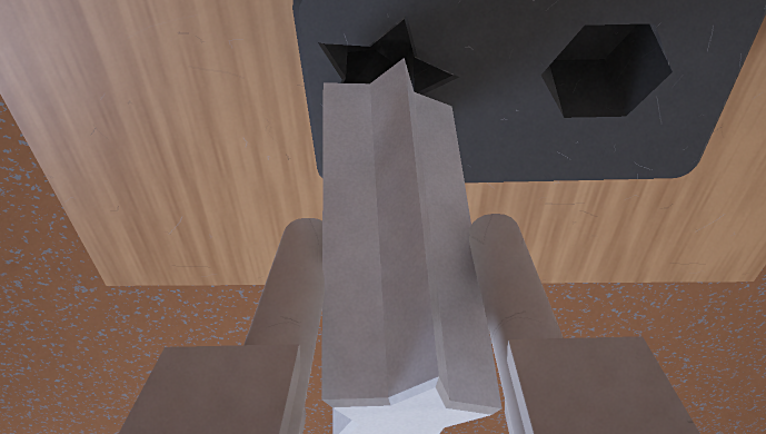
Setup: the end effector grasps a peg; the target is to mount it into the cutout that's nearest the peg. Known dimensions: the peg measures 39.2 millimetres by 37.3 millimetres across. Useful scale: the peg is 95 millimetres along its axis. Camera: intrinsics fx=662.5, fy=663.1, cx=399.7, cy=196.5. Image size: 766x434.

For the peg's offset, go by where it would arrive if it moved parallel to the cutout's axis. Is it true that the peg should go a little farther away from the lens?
No
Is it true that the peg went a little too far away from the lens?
Yes
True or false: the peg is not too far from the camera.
False
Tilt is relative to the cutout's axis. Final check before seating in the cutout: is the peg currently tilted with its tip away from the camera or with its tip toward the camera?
It is tilted with its tip 4° toward the camera.
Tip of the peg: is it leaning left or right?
Left.
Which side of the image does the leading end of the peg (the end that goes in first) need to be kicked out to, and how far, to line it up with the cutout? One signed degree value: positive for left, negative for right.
-3°
